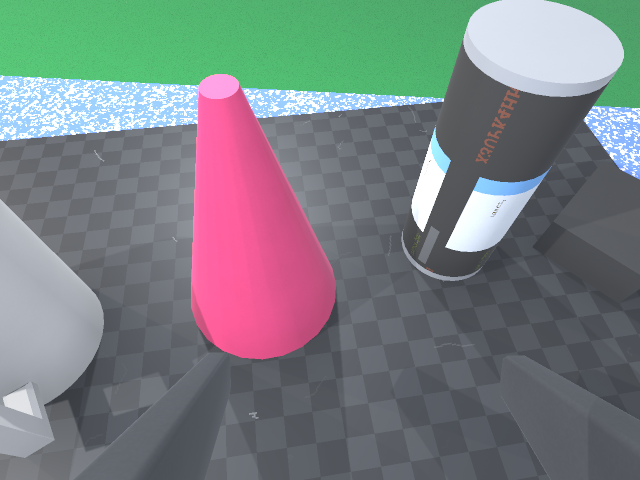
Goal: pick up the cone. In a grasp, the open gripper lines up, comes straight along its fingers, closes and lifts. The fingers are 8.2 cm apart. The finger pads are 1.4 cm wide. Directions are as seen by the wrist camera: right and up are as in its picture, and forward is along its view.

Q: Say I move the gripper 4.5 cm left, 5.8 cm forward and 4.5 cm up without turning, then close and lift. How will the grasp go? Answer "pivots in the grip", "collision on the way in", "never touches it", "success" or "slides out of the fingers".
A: success

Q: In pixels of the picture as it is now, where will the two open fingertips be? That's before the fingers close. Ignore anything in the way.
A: [158, 227] and [343, 229]

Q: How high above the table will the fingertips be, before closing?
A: 6.5 cm

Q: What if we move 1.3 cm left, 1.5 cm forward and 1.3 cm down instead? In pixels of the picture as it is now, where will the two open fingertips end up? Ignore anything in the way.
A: [200, 395] and [442, 397]

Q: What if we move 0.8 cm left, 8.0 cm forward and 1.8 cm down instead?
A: [248, 355] and [413, 357]

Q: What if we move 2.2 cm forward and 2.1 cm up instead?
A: [243, 293] and [474, 296]

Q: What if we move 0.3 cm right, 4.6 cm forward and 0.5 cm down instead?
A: [262, 348] and [460, 350]

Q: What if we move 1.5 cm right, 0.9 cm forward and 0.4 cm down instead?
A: [283, 375] and [536, 377]

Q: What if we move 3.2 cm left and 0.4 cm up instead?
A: [124, 359] and [395, 362]

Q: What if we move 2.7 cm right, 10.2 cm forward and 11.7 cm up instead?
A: [320, 99] and [469, 101]

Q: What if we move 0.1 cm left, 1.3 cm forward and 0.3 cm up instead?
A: [235, 350] and [480, 352]
